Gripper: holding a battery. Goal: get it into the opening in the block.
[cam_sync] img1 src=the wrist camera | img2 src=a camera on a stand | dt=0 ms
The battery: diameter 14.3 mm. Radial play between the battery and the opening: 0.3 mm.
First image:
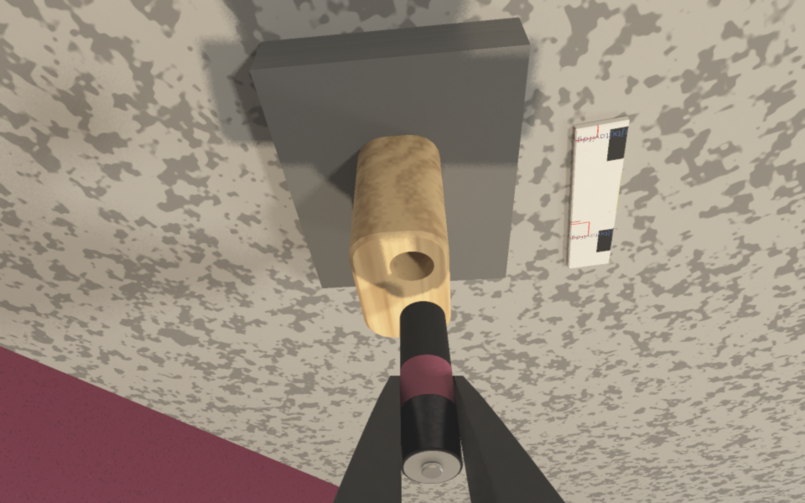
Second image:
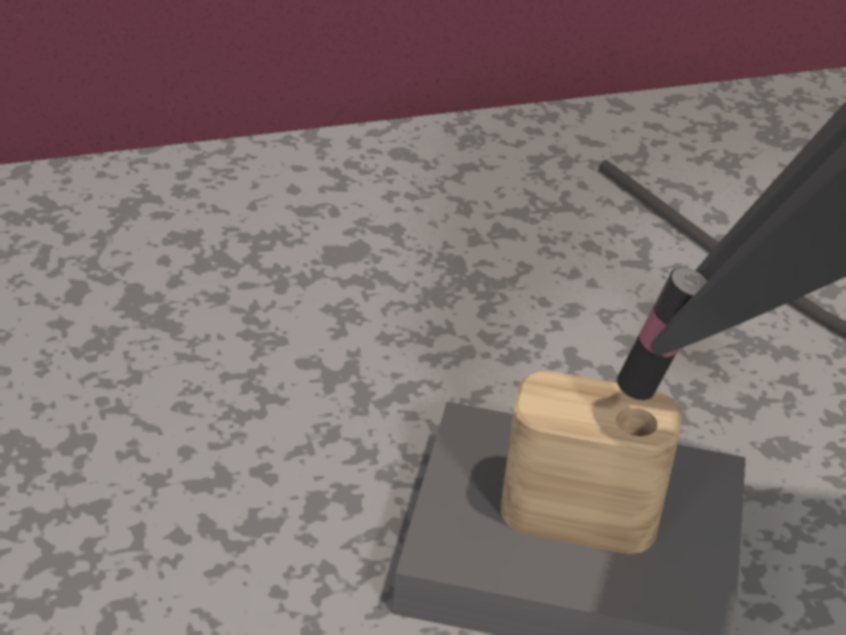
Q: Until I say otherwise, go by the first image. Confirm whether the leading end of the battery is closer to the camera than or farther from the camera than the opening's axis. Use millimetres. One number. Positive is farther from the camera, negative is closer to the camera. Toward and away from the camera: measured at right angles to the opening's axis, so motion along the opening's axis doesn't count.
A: +3
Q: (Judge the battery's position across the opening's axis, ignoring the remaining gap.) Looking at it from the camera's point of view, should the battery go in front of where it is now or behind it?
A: front
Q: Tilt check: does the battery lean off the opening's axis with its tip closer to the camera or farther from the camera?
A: Farther
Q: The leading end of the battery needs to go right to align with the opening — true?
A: No
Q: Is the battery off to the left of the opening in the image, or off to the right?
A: It's off to the right.
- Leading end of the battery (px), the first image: [422, 317]
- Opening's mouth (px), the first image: [411, 266]
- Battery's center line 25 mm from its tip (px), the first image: [426, 380]
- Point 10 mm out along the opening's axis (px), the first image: [412, 290]
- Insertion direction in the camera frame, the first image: [0.00, -0.73, 0.68]
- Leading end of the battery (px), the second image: [635, 386]
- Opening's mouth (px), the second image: [636, 421]
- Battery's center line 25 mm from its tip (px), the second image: [662, 335]
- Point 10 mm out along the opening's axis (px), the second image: [641, 401]
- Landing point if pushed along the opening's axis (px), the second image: [627, 425]
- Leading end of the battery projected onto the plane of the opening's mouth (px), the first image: [420, 271]
